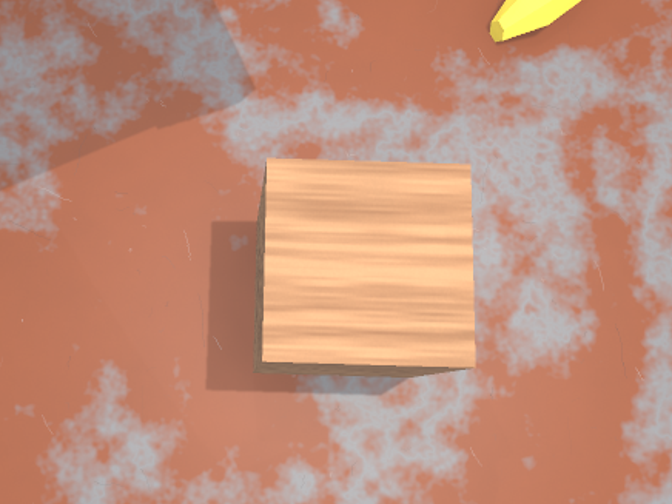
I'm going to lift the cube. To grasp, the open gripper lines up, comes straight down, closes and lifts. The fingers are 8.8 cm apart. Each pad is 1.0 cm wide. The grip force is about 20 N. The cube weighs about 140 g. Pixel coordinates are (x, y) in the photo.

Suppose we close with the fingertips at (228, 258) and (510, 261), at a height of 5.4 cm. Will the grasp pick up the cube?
Yes
